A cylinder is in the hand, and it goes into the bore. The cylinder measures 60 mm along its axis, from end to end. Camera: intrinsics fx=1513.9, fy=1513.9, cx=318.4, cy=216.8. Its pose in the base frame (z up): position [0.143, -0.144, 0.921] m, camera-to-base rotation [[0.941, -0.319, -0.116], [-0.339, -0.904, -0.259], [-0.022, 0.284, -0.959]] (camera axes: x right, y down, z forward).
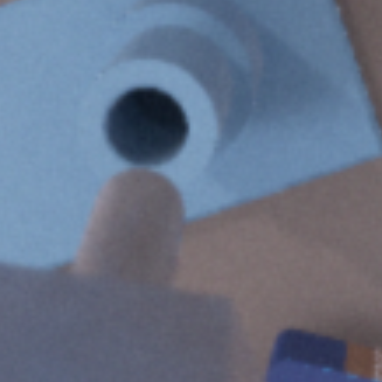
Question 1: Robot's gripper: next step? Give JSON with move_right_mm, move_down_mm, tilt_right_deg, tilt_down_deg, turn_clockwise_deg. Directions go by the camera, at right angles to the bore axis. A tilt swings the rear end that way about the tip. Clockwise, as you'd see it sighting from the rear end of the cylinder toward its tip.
{"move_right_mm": -2.6, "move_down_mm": -0.2, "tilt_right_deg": -4, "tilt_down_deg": 0, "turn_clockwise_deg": 0}
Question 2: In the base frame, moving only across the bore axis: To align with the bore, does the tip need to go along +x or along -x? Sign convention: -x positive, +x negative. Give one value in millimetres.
2
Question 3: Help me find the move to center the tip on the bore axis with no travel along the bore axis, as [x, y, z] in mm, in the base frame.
[-2.4, 1.1, 0.0]
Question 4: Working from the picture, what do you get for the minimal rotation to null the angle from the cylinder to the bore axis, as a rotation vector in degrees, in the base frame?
[-1, -4, 0]
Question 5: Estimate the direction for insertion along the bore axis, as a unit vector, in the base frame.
[0.00, 0.00, -1.00]
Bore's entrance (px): [147, 128]
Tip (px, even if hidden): [140, 208]
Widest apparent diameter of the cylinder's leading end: 66 px
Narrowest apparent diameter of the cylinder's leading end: 62 px
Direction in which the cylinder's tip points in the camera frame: [-0.05, -0.28, 0.96]
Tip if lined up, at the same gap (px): [102, 204]
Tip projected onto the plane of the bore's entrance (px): [178, 131]
